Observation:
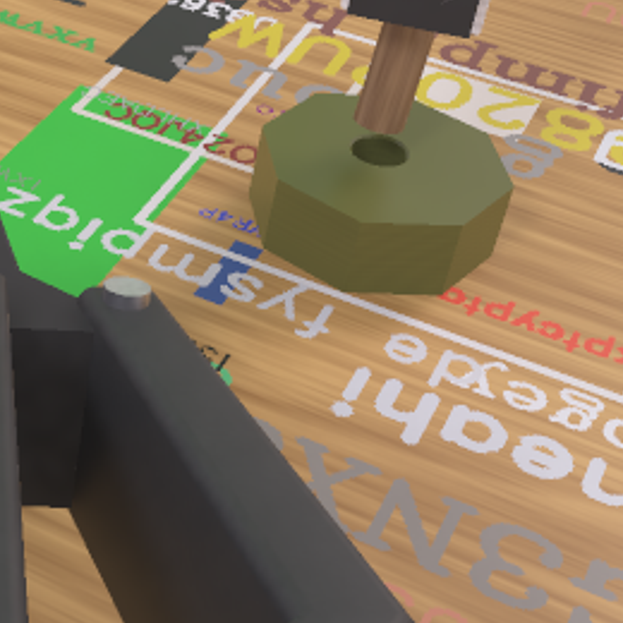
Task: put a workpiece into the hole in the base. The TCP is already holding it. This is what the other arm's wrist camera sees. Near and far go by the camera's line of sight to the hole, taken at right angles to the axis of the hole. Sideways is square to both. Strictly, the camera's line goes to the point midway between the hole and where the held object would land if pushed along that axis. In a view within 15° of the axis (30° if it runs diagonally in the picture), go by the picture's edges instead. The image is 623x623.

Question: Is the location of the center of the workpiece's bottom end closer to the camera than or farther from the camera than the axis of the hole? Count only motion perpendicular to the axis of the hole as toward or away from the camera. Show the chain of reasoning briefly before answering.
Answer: Lower end at (378, 122), hole at (379, 149)
Gap along the axis ≈ 6.5 mm
Pushed straight in, it lands at (370, 152)
Its miss has a component of 4.6 px closer to the camera
Scale that way ≈ 2.95 px/mm
Offset = 4.6 / 2.95 = 1.6 mm
=> closer
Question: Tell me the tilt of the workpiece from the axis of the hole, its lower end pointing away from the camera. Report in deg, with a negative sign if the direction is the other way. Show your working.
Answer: Lower end at (378, 122)
10 mm back along its center line: (395, 71)
If it were straight, that would be at (391, 73)
The difference has a component of 3.7 px farther from the camera
At about 2.85 px/mm, that's 3.7 / 2.85 = 1.3 mm
Its back end leans asin(1.3 / 10) = 7° that way, so its lower end points closer to the camera
=> -7
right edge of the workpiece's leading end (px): (403, 129)
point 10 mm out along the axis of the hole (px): (391, 102)
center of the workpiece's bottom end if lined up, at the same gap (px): (387, 119)
